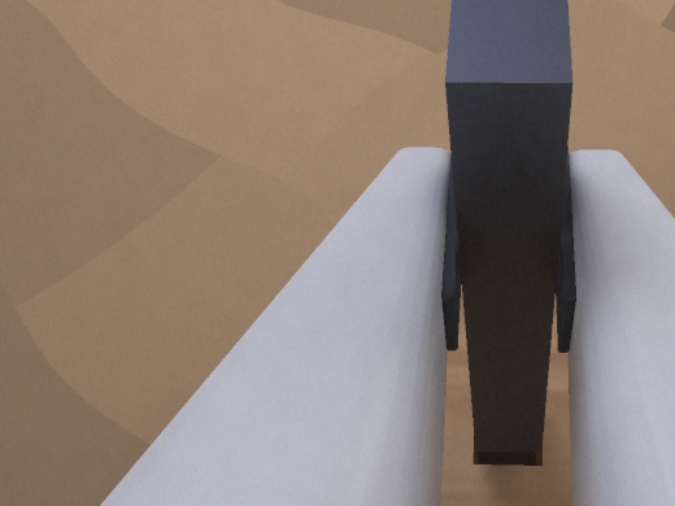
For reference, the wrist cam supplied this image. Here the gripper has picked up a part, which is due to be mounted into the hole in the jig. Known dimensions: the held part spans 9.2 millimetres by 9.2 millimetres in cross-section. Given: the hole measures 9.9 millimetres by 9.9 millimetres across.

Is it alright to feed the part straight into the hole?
Yes. It's lined up and straight, so guide it straight in.

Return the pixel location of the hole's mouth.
(508, 429)

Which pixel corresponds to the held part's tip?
(508, 418)

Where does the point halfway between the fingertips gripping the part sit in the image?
(509, 175)

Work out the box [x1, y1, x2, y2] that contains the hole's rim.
[473, 395, 542, 465]

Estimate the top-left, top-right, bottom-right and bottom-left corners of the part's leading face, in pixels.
(477, 386), (540, 387), (541, 452), (475, 451)

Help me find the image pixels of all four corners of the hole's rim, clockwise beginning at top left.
(475, 395), (541, 397), (542, 465), (473, 464)

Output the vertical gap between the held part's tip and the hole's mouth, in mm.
4

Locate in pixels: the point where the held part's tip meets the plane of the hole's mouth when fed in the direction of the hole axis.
(508, 428)
